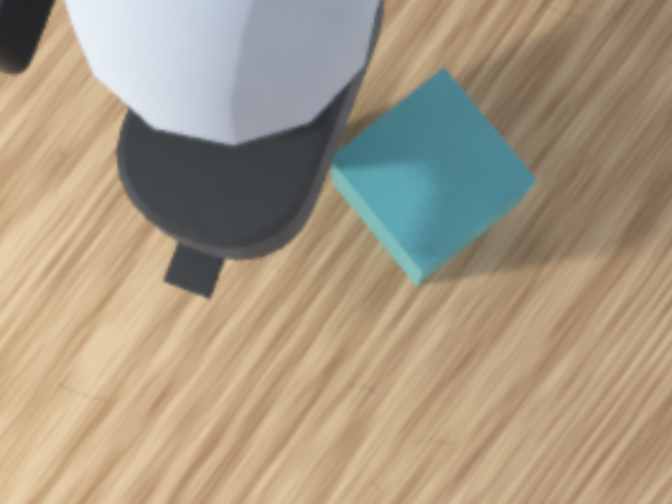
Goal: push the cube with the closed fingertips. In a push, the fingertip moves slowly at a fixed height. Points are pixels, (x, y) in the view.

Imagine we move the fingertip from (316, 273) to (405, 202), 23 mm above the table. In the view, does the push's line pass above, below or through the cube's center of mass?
Through it

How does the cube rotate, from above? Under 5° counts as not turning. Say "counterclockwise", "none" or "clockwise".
none
